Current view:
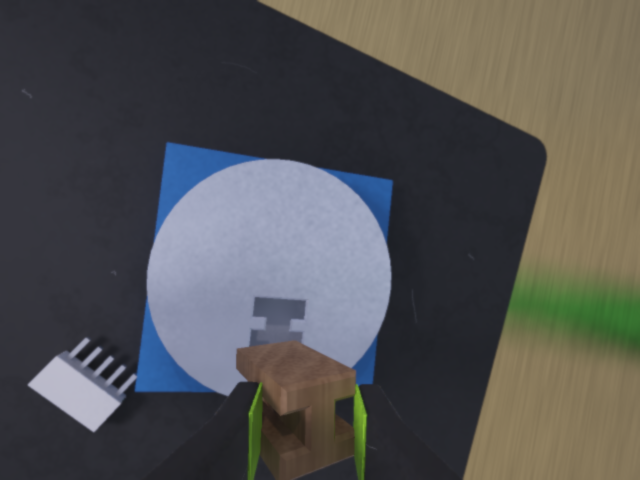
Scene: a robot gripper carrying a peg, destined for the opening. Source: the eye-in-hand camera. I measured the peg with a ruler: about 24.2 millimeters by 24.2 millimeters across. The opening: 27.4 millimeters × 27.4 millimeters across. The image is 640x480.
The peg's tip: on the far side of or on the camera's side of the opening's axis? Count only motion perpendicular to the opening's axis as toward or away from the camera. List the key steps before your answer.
Tip at (265, 375), opening at (278, 325)
Gap along the axis ≈ 40.7 mm
Pushed straight in, it lands at (261, 342)
Its miss has a component of 12.1 px away from the camera
Scale that way ≈ 1.9 px/mm
Offset = 12.1 / 1.9 = 6.4 mm
=> Far side

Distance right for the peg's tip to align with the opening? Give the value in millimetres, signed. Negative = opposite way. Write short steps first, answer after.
Tip at (265, 375), opening at (278, 325)
Gap along the axis ≈ 40.7 mm
Pushed straight in, it lands at (261, 342)
Its miss has a component of 20.5 px left
Scale that way ≈ 1.97 px/mm
Offset = 20.5 / 1.97 = 10.4 mm
=> 10.4

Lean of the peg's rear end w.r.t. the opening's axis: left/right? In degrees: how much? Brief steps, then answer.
Tip at (265, 375)
30 mm back along its center line: (301, 406)
If it were straight, that would be at (270, 416)
The difference has a component of 32.1 px right
At about 3.43 px/mm, that's 32.1 / 3.43 = 9.4 mm
Its rear end leans asin(9.4 / 30) = 18° that way, so its tip points left
=> Right, 18°

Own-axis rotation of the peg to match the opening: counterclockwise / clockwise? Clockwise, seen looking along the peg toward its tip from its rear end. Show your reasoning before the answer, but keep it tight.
Across its tip, its midline runs from (265, 403) to (266, 346)
Matched to the opening, that would run from (262, 404) to (268, 346)
So it's rolled about 5° counterclockwise
=> Clockwise
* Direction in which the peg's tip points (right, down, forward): [-0.51, 0.05, 0.86]
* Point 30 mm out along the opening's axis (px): (284, 342)
